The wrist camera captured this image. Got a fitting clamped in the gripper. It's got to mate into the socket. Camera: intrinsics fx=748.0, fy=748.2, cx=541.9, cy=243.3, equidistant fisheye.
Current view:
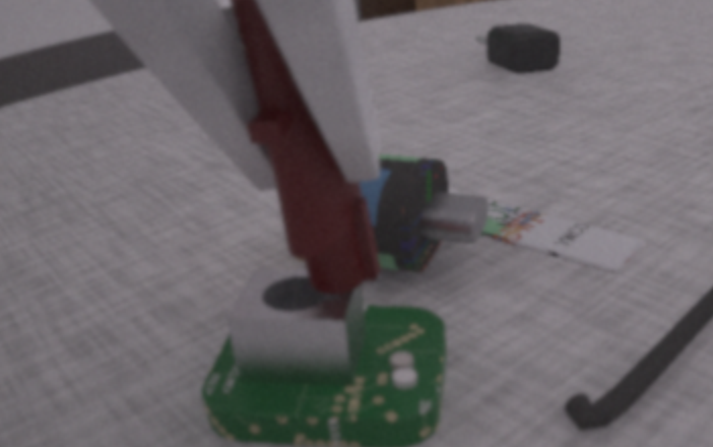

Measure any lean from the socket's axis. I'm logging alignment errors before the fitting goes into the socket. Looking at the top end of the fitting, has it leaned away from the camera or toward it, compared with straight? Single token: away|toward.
toward
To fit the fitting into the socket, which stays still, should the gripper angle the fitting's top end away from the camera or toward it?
Angle the top end 3.9 degrees away from the camera.
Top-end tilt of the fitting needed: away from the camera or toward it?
The top end needs tilting 3.9° away from the camera.
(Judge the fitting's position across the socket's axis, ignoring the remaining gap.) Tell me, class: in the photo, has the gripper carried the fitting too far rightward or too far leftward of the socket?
It has carried it too far rightward.
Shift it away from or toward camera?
Toward
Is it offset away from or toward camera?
Away
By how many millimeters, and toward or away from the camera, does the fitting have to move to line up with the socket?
2.6 mm toward the camera.
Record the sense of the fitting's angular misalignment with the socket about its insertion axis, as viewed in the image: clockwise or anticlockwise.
clockwise
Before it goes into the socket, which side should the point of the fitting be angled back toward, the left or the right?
It should be angled back toward the left.
